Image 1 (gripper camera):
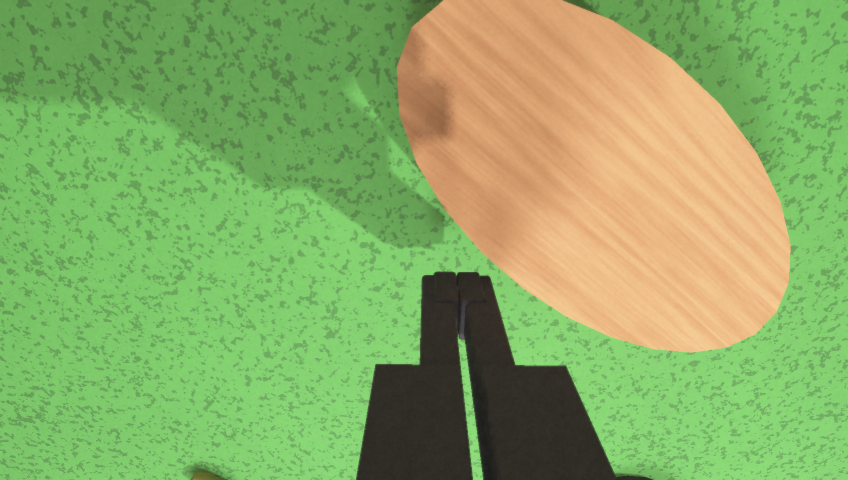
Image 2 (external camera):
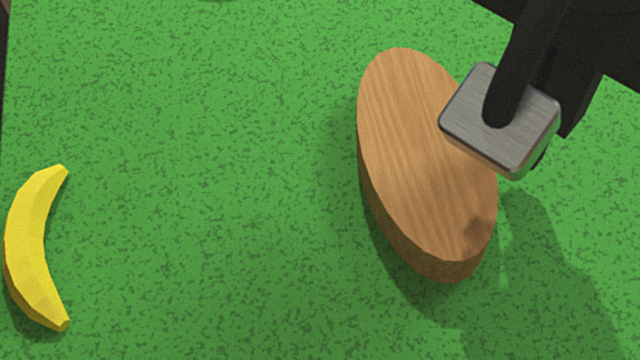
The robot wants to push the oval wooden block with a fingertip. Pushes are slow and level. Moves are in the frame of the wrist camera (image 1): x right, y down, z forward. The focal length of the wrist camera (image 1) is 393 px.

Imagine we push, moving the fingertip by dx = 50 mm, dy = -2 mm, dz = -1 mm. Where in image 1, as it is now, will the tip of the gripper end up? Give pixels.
(587, 286)

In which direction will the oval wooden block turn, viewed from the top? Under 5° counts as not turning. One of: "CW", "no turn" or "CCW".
CCW
